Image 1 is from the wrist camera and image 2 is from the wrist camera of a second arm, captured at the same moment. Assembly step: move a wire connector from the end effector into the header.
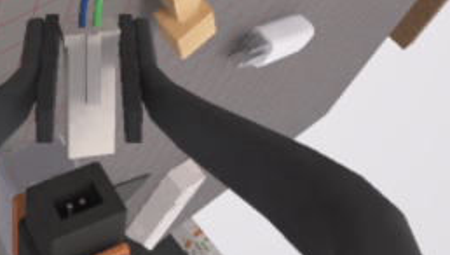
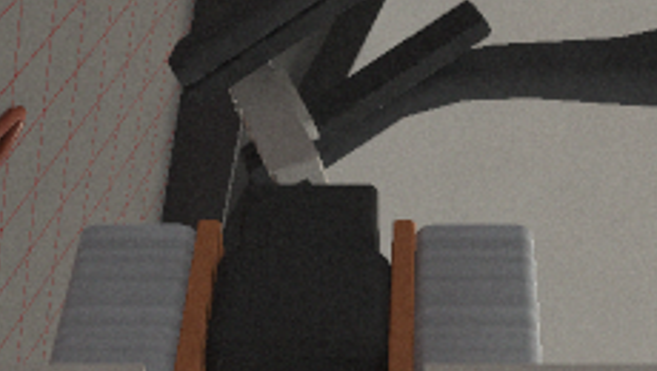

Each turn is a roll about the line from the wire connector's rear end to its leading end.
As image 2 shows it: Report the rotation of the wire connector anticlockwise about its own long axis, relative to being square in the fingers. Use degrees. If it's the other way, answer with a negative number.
-12

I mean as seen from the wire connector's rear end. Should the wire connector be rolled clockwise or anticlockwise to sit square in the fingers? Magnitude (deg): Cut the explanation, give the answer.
clockwise, 12°

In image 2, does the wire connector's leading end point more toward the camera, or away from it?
toward
